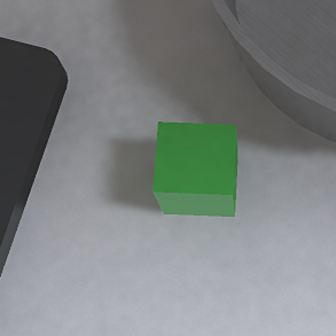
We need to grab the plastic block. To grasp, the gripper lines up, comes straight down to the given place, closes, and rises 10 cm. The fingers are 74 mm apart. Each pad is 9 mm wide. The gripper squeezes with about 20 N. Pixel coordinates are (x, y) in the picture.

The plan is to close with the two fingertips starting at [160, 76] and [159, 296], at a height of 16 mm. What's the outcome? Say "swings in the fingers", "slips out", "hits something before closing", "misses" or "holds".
holds
